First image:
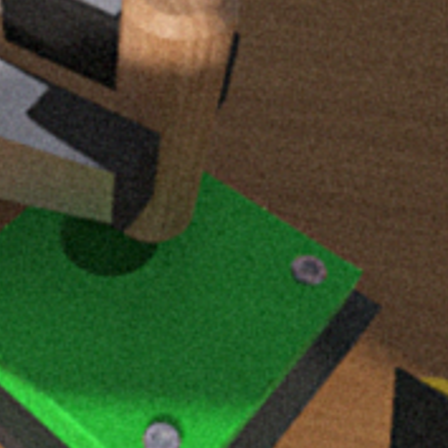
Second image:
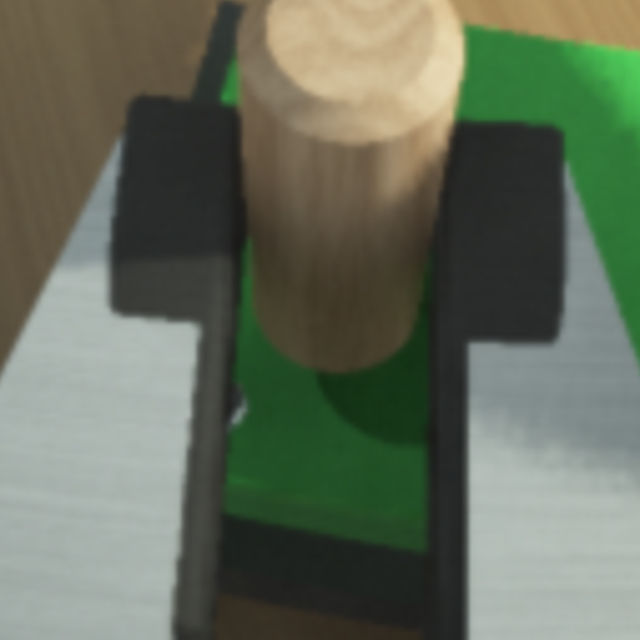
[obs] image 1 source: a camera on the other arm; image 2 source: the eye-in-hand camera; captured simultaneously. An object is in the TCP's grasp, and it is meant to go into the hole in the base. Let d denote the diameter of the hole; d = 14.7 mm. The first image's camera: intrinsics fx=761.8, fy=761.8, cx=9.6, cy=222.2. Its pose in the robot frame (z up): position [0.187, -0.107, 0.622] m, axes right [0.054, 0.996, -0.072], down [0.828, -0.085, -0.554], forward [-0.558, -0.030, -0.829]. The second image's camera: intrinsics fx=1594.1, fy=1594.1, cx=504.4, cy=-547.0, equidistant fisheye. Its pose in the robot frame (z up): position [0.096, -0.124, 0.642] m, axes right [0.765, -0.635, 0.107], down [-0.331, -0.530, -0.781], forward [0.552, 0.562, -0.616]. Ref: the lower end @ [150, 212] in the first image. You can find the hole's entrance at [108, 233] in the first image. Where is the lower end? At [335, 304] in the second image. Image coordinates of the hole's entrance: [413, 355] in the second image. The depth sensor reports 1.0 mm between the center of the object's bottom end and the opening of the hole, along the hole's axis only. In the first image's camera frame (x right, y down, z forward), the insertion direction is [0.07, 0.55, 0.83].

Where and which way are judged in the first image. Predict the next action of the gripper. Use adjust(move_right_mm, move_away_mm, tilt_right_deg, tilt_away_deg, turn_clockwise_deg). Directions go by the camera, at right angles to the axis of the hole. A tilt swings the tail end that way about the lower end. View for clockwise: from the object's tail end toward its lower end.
adjust(-5.7, -3.7, 0, 0, 0)
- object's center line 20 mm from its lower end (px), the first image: [162, 123]
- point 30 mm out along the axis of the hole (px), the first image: [117, 92]
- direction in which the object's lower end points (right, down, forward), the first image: [0.07, 0.55, 0.83]
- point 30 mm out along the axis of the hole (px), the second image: [444, 191]
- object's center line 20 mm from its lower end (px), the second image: [341, 195]
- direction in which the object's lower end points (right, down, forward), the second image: [-0.11, 0.78, 0.62]
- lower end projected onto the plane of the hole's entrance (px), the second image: [335, 308]
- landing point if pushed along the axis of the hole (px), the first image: [149, 216]
